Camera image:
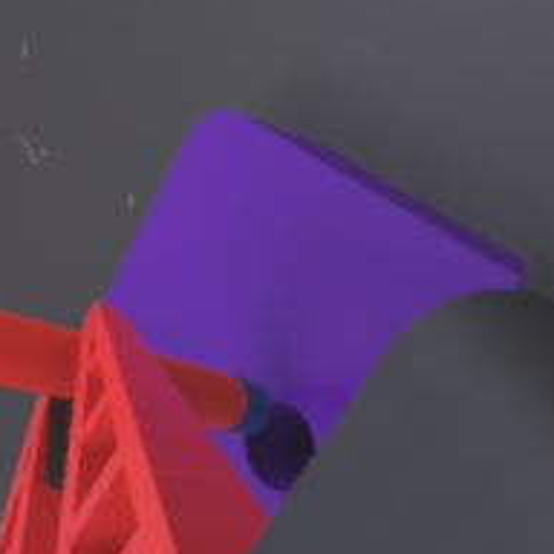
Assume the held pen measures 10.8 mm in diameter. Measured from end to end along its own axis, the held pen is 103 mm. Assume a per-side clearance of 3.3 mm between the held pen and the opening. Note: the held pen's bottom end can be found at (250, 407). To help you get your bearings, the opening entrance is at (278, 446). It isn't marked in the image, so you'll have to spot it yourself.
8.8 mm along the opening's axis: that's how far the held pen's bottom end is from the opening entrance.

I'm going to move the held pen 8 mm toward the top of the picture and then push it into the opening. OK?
No. That move goes the wrong way. Swing the held pen's tail end 6.2 degrees toward the bottom of the picture and 3.7 degrees further from the camera, pivoting on its leading end. Move the held pen 8 mm toward the bottom of the picture. Then guide it straight in.
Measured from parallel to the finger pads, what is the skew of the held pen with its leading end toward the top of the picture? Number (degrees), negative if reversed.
-7.0
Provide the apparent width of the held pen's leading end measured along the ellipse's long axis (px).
45
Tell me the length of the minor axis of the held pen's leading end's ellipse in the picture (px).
37
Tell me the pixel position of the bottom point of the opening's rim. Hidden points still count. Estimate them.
(281, 491)
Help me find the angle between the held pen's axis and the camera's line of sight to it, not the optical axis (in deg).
32.5
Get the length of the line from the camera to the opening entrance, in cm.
20.6 cm
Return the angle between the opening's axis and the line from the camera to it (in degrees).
33.9
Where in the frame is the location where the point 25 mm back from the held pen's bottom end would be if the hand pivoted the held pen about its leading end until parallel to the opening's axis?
(171, 405)
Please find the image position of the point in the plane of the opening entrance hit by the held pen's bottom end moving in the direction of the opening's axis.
(274, 407)
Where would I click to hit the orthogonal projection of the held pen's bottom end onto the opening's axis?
(254, 446)
